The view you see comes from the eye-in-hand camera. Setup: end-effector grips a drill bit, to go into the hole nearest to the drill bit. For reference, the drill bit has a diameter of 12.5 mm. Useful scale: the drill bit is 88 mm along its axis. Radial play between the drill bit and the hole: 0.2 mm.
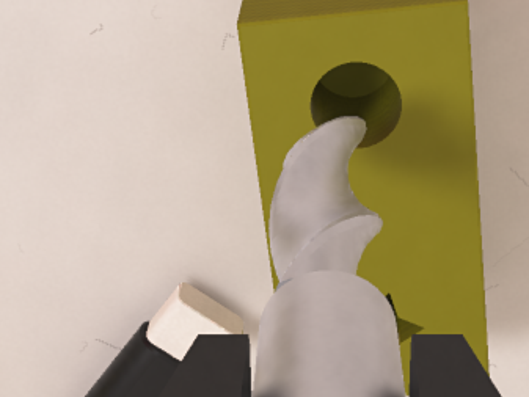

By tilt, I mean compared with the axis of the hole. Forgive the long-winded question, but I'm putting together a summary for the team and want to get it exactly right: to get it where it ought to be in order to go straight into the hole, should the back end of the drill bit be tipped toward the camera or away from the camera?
Away
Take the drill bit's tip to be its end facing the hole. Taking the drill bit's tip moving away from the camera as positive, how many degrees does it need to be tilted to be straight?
-2°
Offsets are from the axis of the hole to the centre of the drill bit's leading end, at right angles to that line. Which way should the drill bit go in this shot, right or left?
It should go right.
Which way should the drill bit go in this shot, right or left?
It should go right.
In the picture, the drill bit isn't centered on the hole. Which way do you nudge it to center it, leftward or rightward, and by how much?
Rightward, 4 mm
